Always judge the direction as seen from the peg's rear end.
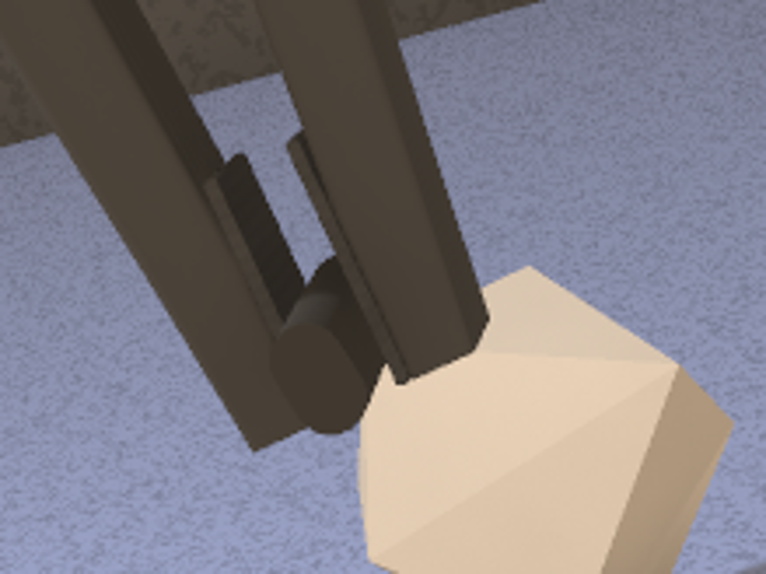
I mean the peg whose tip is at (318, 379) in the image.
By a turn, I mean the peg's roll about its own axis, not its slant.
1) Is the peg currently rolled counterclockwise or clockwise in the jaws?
Clockwise
